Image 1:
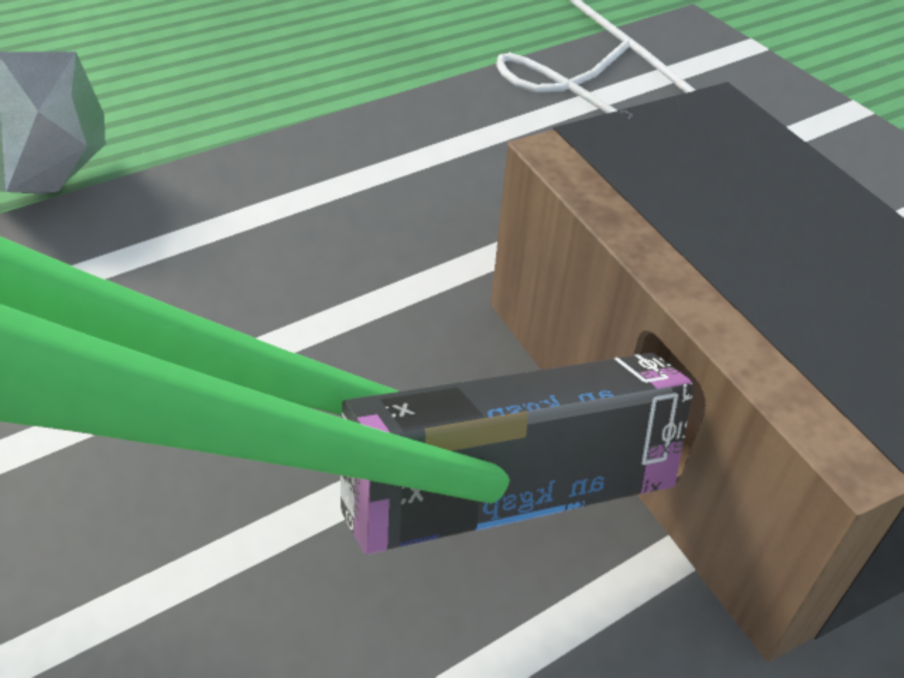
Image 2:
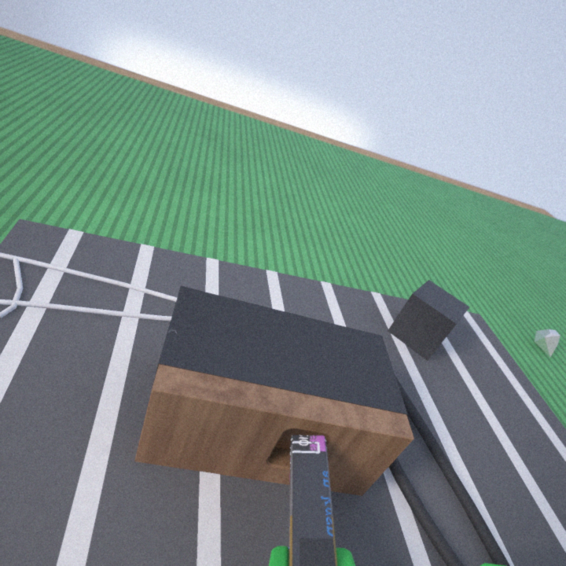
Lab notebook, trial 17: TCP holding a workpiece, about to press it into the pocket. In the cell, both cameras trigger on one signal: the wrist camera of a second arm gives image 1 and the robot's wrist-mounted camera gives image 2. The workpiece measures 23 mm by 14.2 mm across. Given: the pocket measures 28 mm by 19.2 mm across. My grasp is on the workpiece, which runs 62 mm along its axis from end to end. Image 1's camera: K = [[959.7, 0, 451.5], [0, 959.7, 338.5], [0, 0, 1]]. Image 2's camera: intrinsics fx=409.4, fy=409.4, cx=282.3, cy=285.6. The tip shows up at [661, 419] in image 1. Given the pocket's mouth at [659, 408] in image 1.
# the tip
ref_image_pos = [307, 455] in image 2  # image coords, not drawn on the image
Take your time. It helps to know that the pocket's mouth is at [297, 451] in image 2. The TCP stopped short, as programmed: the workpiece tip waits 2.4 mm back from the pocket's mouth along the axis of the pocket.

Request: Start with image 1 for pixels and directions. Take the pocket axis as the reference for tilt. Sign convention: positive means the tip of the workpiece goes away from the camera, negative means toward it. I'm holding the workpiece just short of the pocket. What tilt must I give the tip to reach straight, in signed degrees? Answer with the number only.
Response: -4

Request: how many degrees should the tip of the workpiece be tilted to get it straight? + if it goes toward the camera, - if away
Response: +4°

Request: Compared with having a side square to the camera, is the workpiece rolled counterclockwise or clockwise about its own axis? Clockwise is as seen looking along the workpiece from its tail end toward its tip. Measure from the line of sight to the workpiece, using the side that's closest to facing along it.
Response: Clockwise

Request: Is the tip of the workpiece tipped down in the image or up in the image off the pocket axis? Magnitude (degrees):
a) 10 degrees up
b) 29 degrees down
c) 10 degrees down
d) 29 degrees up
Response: c

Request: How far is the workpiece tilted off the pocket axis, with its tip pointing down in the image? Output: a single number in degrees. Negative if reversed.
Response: +10

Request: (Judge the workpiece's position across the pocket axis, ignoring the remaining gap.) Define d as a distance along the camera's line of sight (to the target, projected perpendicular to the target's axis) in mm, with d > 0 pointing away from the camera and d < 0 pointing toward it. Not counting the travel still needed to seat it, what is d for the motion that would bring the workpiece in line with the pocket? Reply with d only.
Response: 3

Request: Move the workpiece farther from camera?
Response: Yes

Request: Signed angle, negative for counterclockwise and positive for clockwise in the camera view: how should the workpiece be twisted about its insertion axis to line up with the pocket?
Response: 18°
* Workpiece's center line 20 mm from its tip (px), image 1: [571, 436]
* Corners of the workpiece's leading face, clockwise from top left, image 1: [649, 349], [694, 383], [674, 490], [632, 452]
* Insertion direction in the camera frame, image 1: [0.89, -0.30, 0.36]
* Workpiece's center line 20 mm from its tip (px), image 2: [309, 499]
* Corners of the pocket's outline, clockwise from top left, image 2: [287, 428], [331, 436], [306, 471], [265, 464]
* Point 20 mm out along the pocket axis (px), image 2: [300, 499]
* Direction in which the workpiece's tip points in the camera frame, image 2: [0.02, -0.44, 0.90]
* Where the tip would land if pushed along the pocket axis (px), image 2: [307, 450]
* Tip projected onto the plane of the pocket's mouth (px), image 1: [672, 415]

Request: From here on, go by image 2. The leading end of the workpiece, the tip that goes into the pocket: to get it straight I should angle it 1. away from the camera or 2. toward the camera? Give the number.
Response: 2

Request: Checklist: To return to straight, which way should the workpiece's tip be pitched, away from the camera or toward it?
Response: The tip should be pitched 10° toward the camera.
